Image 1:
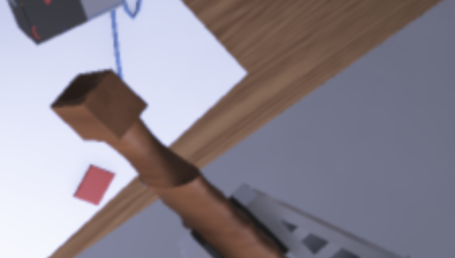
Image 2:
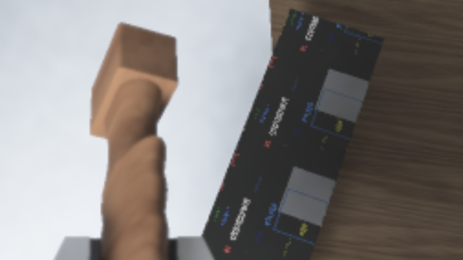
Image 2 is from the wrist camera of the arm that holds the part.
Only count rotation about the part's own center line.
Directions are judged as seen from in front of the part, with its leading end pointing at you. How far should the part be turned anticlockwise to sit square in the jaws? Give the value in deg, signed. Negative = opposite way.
-19
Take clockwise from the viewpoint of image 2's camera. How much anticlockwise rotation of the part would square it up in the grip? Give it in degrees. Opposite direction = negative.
19
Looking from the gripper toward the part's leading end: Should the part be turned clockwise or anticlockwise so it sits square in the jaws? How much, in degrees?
19° anticlockwise
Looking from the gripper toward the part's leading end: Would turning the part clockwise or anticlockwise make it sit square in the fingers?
Anticlockwise
